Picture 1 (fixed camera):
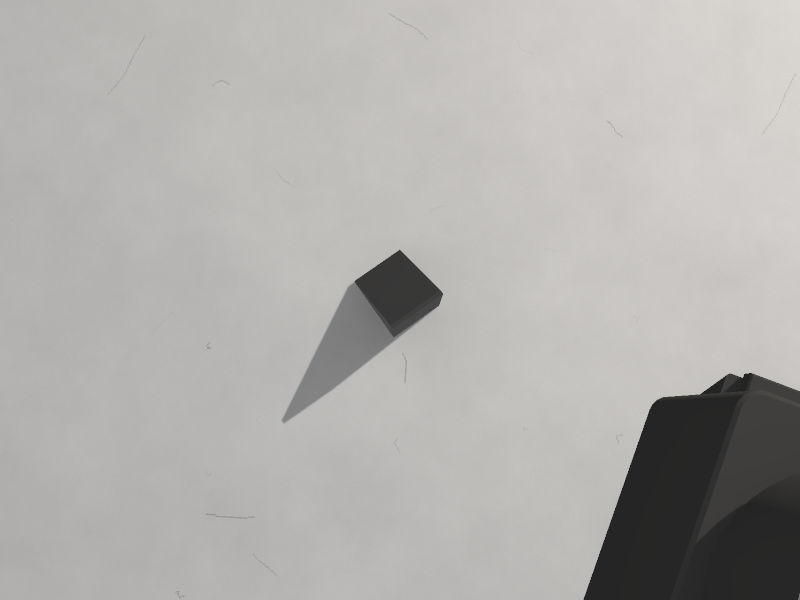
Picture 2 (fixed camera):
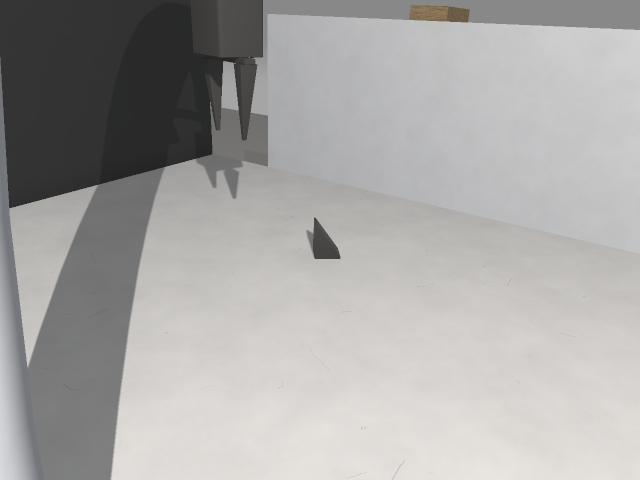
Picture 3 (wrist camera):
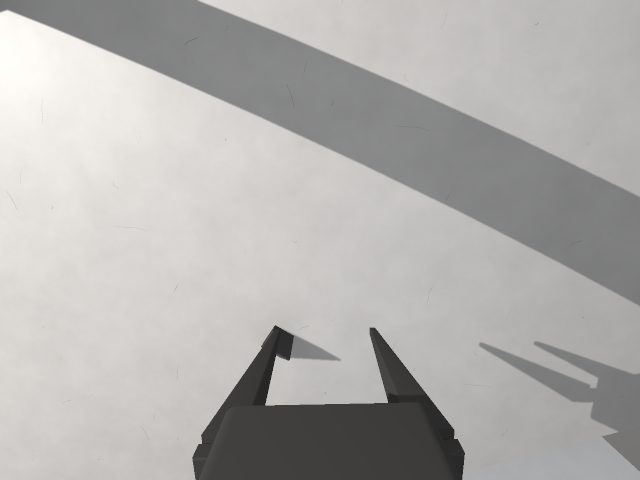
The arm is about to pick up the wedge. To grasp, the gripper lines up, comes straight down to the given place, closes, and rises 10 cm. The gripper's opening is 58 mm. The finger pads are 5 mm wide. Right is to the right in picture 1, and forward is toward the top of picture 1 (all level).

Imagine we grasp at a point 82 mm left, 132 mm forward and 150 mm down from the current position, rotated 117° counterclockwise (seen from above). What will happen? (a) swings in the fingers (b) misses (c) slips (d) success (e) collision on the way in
b
